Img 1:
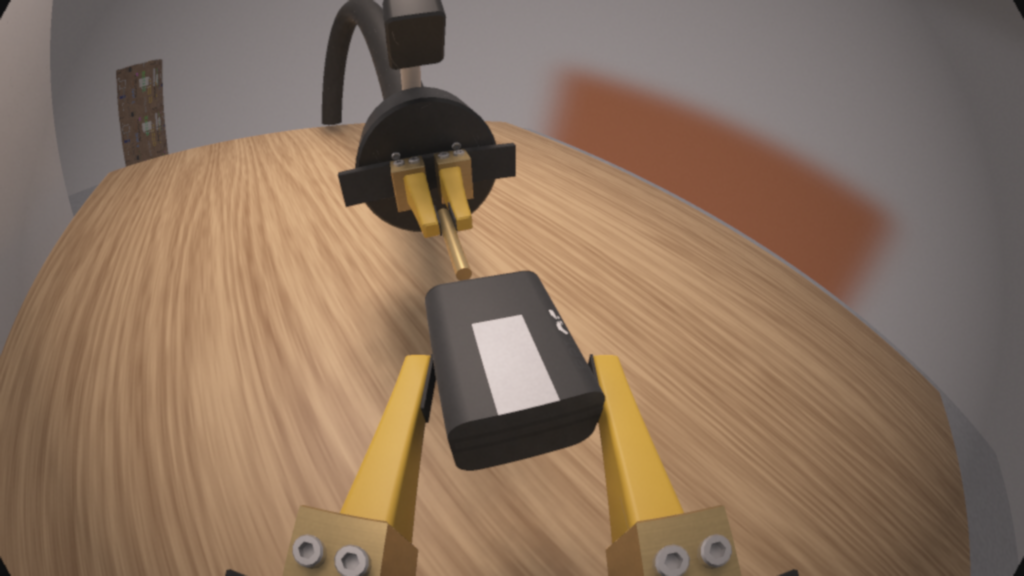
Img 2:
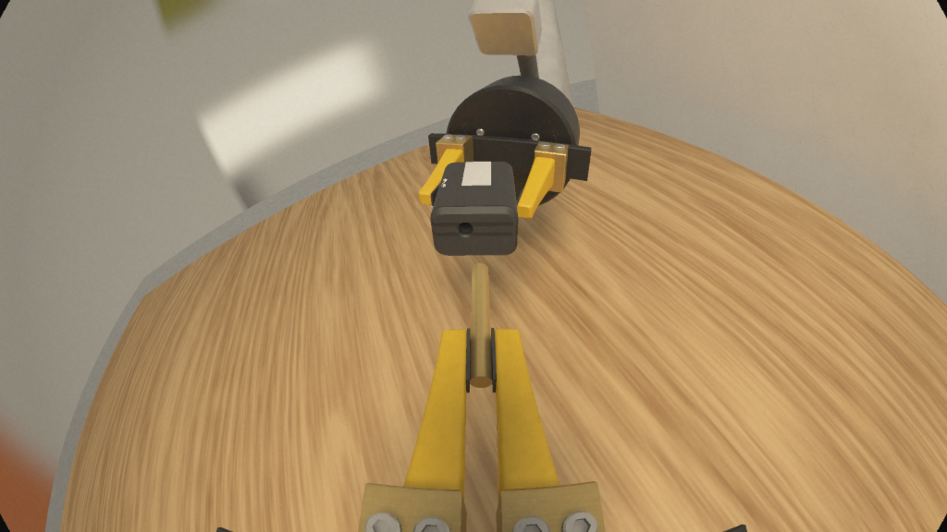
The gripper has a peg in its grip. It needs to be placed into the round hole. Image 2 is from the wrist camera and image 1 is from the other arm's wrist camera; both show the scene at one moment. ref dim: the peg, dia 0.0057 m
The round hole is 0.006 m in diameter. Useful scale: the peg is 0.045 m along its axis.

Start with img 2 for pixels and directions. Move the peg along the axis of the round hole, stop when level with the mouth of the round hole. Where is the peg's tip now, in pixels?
(481, 237)
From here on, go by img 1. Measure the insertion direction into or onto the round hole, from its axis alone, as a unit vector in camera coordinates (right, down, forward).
[0.27, 0.59, -0.76]
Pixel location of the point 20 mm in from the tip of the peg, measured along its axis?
(453, 244)
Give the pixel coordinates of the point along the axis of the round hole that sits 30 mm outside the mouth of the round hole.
(475, 245)
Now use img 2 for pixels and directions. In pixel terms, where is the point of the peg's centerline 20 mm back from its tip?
(480, 311)
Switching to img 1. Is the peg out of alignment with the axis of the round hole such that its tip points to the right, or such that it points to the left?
right
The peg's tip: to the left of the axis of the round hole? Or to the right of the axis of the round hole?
left
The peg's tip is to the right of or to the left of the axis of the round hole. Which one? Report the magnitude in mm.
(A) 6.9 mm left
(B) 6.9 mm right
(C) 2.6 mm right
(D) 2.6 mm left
A
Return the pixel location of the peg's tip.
(464, 274)
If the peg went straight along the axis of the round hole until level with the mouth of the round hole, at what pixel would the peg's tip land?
(474, 309)
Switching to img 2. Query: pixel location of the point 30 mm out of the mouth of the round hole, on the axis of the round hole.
(458, 283)
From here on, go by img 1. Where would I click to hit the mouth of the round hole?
(494, 296)
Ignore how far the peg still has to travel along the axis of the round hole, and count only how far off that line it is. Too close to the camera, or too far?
Too far.
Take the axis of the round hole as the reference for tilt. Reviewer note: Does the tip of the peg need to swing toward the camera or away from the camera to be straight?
The tip needs to swing 3° toward the camera.
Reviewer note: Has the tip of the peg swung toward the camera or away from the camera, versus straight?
The tip has swung 3° away from the camera.
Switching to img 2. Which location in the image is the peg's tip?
(480, 269)
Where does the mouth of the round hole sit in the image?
(465, 229)
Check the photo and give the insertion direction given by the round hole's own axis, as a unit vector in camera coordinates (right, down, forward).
[0.05, -0.65, 0.76]
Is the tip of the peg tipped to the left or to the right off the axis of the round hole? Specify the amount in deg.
2° left
